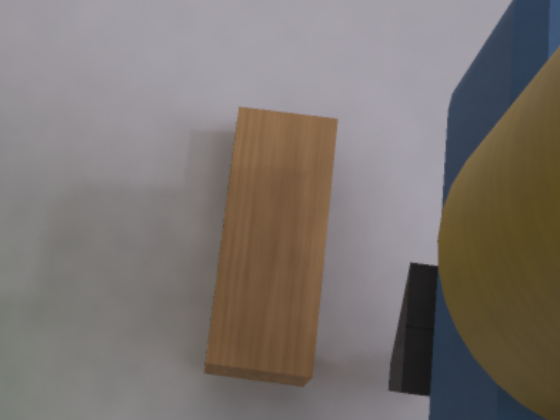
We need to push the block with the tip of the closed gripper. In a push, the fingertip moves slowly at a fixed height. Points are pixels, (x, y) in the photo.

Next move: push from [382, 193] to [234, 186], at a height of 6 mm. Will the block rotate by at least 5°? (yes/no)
yes
